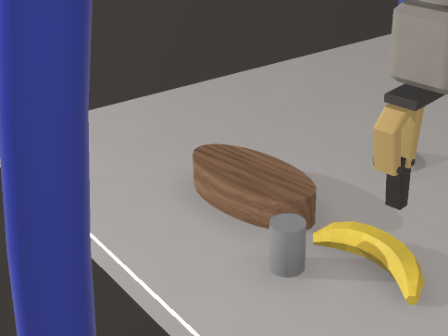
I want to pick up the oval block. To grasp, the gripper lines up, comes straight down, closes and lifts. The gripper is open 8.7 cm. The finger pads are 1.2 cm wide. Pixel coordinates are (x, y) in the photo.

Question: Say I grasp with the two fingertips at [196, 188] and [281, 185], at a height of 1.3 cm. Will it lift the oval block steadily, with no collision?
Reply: No
